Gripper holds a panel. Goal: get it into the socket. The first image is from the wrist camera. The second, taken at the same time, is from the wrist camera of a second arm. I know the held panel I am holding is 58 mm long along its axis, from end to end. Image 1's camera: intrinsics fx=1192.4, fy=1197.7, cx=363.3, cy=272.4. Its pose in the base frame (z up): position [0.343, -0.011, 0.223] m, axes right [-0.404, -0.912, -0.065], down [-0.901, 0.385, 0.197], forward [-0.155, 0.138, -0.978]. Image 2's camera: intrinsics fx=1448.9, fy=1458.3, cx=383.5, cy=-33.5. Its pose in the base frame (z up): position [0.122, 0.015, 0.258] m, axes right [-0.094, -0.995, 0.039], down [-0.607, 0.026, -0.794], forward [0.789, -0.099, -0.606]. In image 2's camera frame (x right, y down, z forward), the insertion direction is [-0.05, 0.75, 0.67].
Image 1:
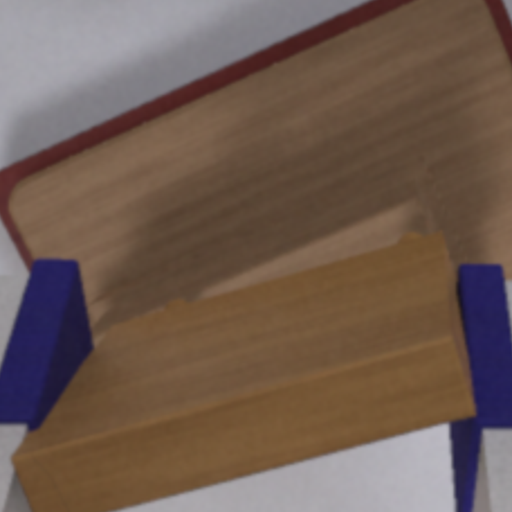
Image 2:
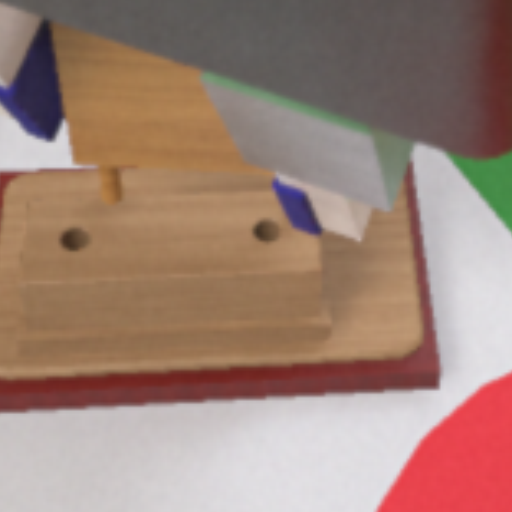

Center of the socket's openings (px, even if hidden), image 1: [272, 328]
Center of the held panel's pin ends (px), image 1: [294, 279]
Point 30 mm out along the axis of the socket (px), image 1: [247, 401]
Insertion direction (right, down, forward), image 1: [0.03, -0.27, 0.96]
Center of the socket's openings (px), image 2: [172, 234]
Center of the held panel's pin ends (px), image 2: [206, 202]
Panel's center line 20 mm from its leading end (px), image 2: [201, 132]
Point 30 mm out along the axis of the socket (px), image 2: [163, 127]
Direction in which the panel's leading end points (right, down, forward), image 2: [-0.04, 0.75, 0.67]
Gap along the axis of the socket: 1.6 mm
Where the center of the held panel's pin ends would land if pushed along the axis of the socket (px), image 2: [206, 207]
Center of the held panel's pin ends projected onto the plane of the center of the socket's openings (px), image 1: [295, 276]
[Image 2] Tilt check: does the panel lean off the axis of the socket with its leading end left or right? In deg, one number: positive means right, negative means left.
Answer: 0
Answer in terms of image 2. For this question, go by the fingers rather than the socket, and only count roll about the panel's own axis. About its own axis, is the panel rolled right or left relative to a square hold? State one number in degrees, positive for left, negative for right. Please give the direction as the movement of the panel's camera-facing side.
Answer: -18
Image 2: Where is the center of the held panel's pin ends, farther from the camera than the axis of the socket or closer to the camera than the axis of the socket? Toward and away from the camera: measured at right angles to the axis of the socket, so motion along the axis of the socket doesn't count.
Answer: Farther
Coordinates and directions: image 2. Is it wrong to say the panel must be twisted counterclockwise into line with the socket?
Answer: No
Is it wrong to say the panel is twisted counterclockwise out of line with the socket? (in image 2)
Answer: Yes
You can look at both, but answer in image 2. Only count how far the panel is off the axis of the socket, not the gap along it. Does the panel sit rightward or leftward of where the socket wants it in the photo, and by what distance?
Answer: Rightward, 6.9 mm
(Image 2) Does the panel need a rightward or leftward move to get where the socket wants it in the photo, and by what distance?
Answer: Leftward, 6.9 mm
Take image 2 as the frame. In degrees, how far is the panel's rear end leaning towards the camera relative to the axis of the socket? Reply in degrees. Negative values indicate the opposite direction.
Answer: 0
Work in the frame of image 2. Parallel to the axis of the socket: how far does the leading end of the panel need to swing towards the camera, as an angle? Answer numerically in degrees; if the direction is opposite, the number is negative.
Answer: 0
